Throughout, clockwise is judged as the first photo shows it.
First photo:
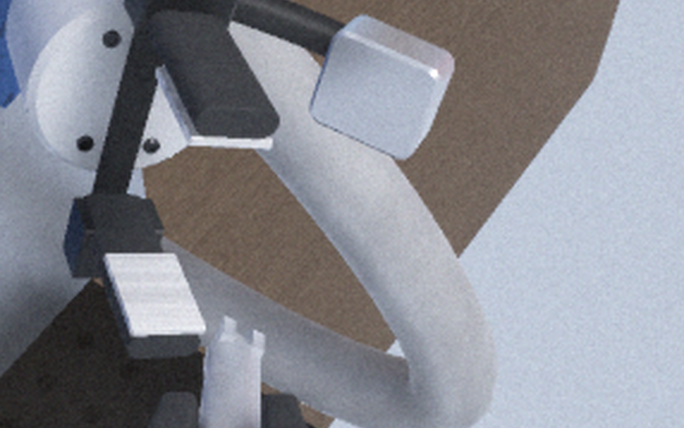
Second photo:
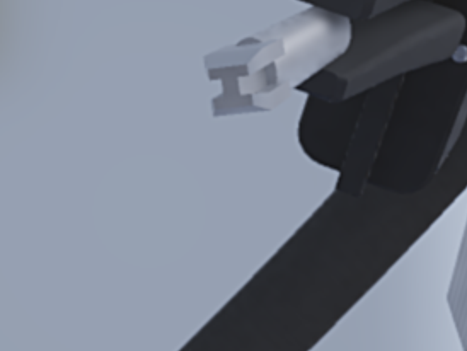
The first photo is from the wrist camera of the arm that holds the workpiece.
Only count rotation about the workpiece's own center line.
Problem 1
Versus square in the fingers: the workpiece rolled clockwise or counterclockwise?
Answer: Clockwise

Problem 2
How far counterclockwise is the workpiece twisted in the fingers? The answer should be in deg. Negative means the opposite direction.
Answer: -26
